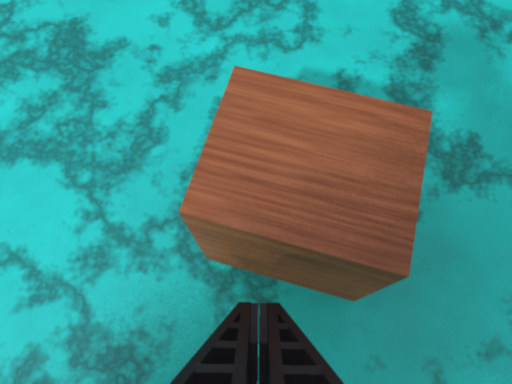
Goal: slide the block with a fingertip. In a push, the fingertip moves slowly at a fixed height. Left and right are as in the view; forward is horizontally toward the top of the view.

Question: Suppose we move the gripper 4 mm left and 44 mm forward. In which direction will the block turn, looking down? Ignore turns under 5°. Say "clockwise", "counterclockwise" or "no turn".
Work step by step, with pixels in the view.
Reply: The push goes from (258, 326) to (246, 193).
In the view, it goes mostly up.
The center of mass is at (301, 197). Projected to the push's height, it's at (307, 176).
The push's line passes left of the center of mass.
Pushing up, left of the center of mass, turns it clockwise.
Answer: clockwise

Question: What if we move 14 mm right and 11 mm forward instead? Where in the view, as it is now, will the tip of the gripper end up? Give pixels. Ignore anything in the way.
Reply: (302, 290)

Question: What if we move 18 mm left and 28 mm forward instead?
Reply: (204, 238)

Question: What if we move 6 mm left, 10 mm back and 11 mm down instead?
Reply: (240, 361)
